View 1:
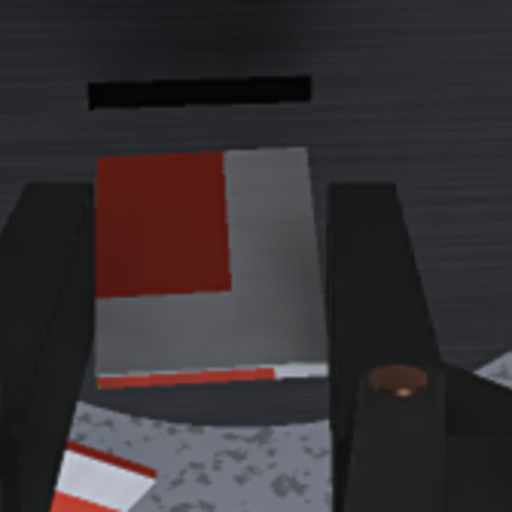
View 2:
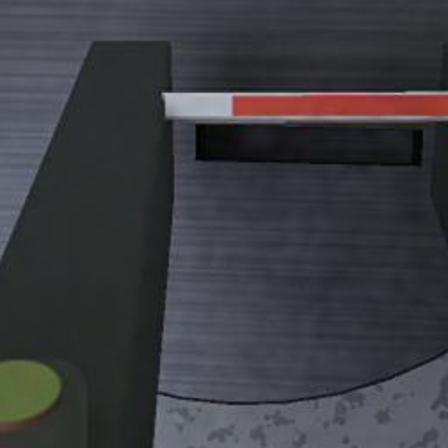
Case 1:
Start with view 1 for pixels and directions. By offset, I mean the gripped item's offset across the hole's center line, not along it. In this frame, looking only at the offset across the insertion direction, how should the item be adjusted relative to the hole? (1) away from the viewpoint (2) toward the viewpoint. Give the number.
2
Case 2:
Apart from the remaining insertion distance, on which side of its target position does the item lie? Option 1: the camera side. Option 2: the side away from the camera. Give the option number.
2
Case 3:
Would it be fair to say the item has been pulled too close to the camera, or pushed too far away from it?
pushed
